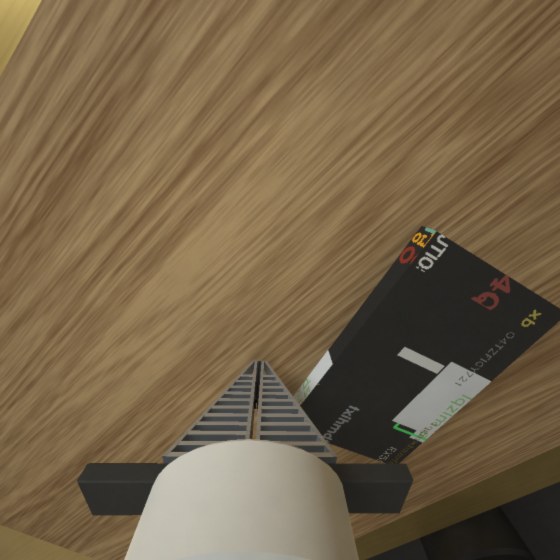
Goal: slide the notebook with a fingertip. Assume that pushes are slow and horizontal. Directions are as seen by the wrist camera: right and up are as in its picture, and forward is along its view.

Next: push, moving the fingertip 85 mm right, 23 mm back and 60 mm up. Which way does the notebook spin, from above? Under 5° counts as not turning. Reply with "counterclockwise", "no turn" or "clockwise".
clockwise

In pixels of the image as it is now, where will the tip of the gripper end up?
[429, 258]

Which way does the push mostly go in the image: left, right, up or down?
right

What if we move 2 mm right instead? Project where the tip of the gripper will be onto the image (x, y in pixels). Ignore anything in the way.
[263, 364]
